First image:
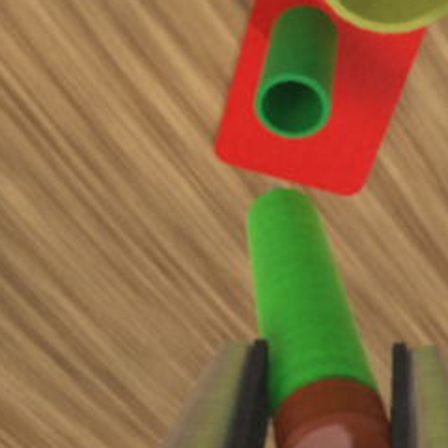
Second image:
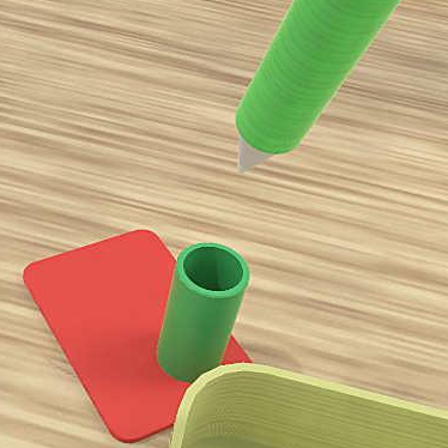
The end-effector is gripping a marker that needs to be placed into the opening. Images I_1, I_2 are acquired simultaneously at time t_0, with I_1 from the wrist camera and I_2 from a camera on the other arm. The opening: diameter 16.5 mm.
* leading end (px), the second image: (240, 171)
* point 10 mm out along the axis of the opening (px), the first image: (288, 128)
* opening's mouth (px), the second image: (213, 268)
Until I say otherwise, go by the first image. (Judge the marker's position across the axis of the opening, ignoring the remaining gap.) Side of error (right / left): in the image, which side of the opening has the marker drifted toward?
Left
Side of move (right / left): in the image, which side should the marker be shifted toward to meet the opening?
Right
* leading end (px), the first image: (274, 187)
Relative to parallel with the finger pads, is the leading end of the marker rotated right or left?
left
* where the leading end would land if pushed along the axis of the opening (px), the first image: (288, 108)
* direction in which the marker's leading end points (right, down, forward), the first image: [-0.12, -0.21, 0.97]
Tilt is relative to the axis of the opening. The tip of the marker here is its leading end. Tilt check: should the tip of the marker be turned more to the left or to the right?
right
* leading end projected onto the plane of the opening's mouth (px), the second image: (214, 266)
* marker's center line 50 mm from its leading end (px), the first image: (297, 284)
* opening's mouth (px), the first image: (292, 107)
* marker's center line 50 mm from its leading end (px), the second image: (323, 35)
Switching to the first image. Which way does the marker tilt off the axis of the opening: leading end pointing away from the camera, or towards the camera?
away
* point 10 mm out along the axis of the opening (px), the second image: (220, 243)
